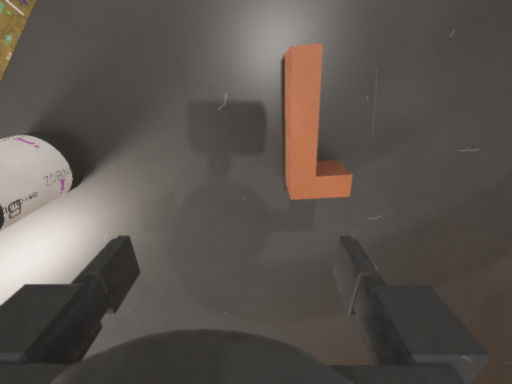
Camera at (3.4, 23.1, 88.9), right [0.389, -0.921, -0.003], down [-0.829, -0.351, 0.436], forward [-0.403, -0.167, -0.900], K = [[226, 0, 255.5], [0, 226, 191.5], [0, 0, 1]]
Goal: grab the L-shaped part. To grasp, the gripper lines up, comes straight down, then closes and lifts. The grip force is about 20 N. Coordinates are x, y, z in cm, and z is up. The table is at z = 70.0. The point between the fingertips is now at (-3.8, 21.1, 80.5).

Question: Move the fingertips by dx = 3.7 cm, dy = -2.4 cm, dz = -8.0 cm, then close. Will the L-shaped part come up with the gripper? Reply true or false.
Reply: true

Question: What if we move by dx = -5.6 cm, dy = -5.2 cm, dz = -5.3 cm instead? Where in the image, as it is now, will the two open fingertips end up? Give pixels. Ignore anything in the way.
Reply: (218, 278) and (334, 278)

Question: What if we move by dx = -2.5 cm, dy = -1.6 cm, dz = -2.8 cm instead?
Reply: (173, 260) and (322, 261)
